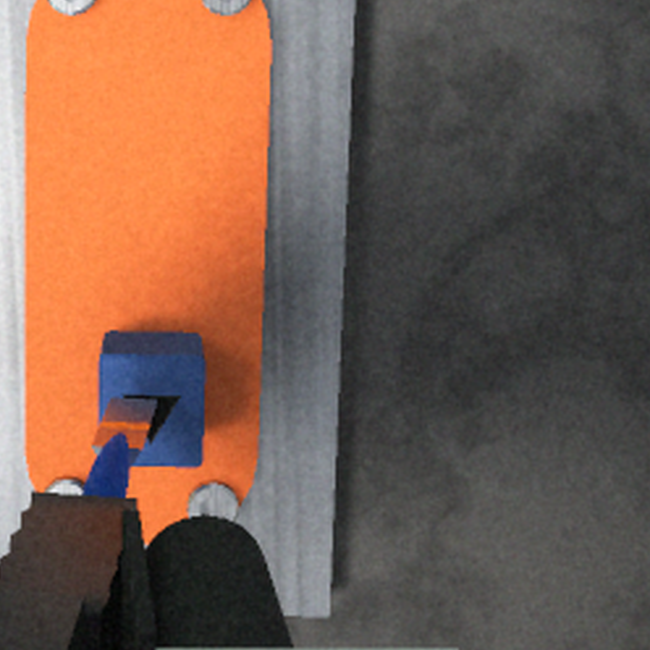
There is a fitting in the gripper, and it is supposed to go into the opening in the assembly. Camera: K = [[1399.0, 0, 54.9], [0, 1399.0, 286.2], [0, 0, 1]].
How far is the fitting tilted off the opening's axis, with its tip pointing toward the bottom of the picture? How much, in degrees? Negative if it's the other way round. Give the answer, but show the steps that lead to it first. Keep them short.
Tip at (134, 410)
50 mm back along its center line: (60, 622)
If it were straight, that would be at (124, 579)
The difference has a component of 46.7 px toward the bottom of the picture
At about 12.52 px/mm, that's 46.7 / 12.52 = 3.7 mm
Its rear end leans asin(3.7 / 50) = 4° that way, so its tip points toward the top of the picture
=> -4
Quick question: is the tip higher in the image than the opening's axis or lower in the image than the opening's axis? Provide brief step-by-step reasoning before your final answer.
Tip at (134, 410), opening at (151, 411)
Gap along the axis ≈ 5.2 mm
Pushed straight in, it lands at (135, 399)
Its miss has a component of 12.5 px toward the top of the picture
Scale that way ≈ 8.51 px/mm
Offset = 12.5 / 8.51 = 1.5 mm
=> higher
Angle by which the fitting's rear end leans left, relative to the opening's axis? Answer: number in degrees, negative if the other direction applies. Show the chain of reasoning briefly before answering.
Tip at (134, 410)
50 mm back along its center line: (60, 622)
If it were straight, that would be at (124, 579)
The difference has a component of 64.4 px left
At about 13.19 px/mm, that's 64.4 / 13.19 = 4.9 mm
Its rear end leans asin(4.9 / 50) = 6° that way, so its tip points right
=> +6
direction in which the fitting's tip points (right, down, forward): [0.17, -0.24, 0.96]
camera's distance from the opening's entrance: 16.1 cm
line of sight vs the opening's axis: 15°
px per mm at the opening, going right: 8.8
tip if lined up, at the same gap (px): (151, 423)
